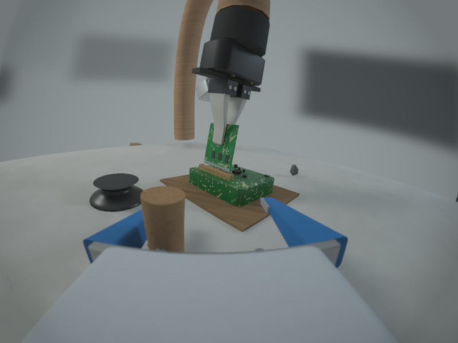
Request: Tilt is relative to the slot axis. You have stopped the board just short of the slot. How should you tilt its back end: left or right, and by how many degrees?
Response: Left, 5°
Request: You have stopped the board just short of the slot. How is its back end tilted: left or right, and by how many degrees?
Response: Right, 5°
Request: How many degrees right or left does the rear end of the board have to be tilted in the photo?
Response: 5° left.
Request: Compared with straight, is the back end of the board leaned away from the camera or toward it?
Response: Away from the camera
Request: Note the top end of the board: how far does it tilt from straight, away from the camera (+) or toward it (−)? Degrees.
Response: 6°
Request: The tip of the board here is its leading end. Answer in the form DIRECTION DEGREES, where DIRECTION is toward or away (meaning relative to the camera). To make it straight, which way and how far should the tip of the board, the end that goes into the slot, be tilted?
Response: away 6
